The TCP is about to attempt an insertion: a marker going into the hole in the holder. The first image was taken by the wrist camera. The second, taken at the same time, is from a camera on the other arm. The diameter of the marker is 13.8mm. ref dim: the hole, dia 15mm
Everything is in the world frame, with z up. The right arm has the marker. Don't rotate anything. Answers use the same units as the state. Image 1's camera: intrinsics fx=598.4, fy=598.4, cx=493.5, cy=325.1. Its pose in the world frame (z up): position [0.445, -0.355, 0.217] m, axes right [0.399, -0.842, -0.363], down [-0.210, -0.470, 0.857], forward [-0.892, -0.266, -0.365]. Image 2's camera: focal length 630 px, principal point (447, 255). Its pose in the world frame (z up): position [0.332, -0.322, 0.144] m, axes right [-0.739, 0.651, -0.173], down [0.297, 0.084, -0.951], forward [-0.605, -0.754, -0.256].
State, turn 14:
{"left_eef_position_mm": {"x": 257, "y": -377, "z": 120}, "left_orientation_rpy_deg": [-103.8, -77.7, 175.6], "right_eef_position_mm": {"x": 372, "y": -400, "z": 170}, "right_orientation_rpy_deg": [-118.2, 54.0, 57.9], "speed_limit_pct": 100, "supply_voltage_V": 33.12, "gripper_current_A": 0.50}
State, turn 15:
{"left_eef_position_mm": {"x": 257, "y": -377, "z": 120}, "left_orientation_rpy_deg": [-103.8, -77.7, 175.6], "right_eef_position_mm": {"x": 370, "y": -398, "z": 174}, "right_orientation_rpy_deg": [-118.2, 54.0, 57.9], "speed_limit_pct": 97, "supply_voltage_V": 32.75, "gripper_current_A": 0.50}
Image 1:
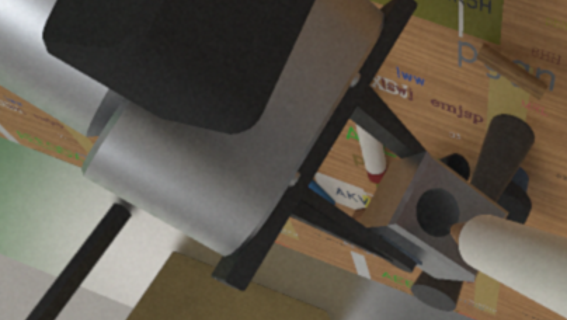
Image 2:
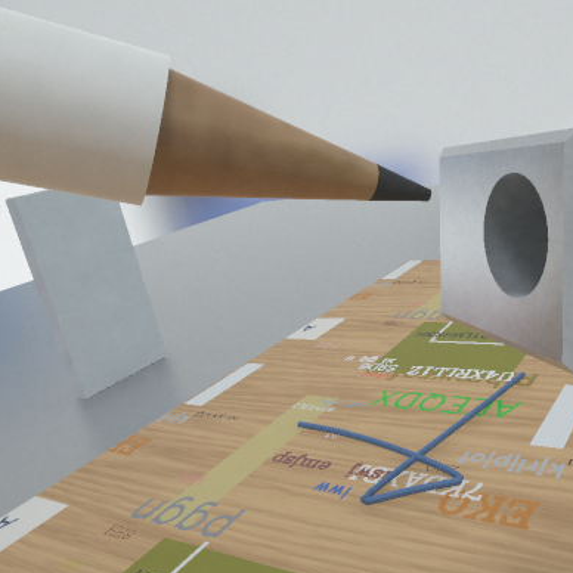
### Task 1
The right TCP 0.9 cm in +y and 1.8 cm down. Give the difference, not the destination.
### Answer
{"x": 0, "y": 9, "z": -18}
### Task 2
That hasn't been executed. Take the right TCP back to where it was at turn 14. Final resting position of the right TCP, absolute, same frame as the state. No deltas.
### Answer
{"x": 372, "y": -400, "z": 170}
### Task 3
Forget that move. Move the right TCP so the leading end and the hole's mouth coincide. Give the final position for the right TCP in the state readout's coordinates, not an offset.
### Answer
{"x": 362, "y": -394, "z": 167}
